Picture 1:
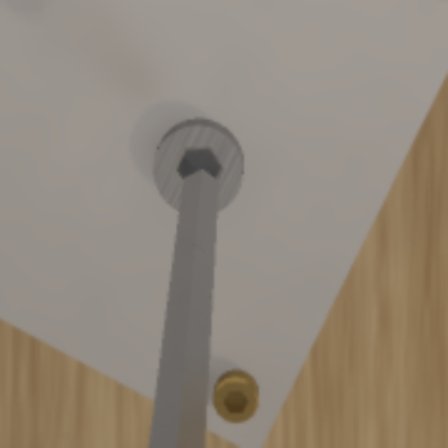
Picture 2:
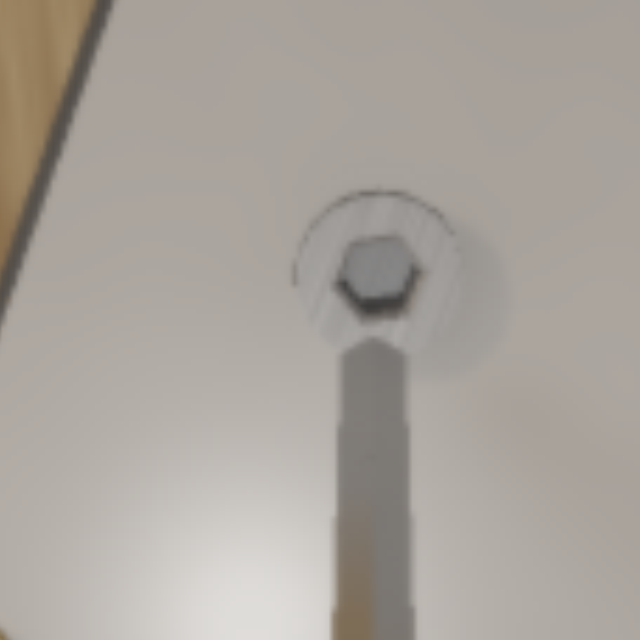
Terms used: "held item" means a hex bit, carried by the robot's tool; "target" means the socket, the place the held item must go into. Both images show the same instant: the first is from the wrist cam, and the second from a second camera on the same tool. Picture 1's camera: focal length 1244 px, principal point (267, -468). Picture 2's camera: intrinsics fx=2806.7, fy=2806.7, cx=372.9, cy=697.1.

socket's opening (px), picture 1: (198, 171)
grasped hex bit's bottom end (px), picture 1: (200, 189)
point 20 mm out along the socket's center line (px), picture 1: (178, 267)
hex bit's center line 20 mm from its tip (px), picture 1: (192, 272)
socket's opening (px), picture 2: (380, 278)
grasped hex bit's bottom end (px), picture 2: (373, 369)
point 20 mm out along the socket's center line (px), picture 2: (399, 349)
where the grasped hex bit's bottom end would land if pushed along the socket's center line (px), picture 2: (364, 330)
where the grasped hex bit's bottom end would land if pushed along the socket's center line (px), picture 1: (209, 143)

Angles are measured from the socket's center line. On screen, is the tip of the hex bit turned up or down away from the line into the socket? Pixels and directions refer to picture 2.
up

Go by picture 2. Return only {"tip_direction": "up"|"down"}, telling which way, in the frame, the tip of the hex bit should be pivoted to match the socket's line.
{"tip_direction": "down"}

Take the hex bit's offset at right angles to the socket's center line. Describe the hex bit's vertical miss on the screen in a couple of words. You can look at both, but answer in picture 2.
Too far down

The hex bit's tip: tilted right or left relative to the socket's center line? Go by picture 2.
right

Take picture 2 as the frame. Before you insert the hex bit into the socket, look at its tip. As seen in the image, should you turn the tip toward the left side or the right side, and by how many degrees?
The left side, 3 degrees

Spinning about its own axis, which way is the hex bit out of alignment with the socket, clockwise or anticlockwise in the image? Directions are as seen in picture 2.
It's out anticlockwise.

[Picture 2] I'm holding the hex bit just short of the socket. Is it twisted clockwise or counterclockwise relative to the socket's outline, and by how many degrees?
Counterclockwise, 21 degrees.

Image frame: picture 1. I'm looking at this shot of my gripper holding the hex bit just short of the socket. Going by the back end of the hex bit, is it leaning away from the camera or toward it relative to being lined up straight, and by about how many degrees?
Toward the camera, 7°

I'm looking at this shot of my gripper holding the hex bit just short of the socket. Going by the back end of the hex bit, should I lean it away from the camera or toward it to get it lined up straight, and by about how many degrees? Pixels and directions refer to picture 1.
Away from the camera, 7°
